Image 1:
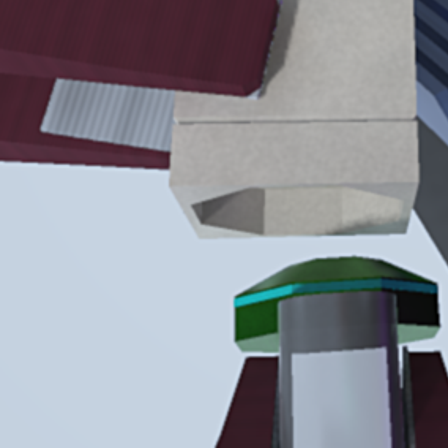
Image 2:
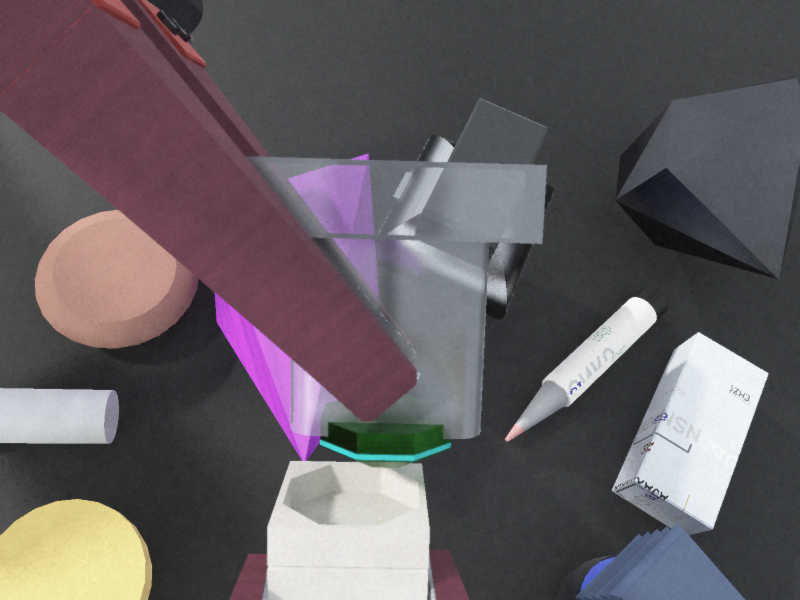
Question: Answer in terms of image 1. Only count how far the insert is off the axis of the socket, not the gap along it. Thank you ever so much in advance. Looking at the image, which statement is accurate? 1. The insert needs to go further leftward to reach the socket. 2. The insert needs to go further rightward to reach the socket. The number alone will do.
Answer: 1

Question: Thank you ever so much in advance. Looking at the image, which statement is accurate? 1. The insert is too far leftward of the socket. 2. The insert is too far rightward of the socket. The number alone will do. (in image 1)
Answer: 2

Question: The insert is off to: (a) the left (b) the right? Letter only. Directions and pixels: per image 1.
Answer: b

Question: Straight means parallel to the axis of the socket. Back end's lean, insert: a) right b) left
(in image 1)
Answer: a

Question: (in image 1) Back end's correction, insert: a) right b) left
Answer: b

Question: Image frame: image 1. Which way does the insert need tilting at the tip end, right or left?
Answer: Right

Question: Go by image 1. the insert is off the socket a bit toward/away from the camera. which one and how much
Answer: away, 6.4 mm

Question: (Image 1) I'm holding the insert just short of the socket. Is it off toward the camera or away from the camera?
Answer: It's off away from the camera.

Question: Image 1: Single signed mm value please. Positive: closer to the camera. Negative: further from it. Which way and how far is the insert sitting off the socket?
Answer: -6.4
